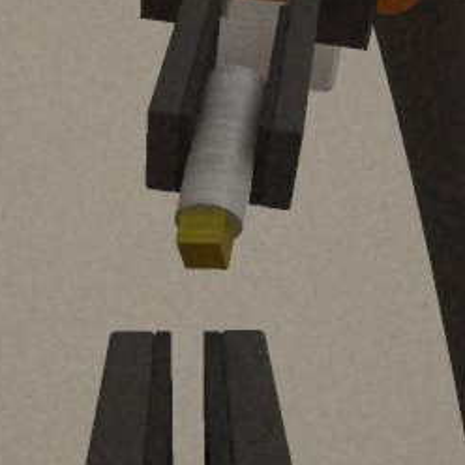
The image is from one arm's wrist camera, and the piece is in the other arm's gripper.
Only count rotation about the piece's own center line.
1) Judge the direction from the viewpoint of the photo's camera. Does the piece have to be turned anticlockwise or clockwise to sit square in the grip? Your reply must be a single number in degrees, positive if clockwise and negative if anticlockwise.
14

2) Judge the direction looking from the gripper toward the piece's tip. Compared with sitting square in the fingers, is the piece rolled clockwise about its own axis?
yes
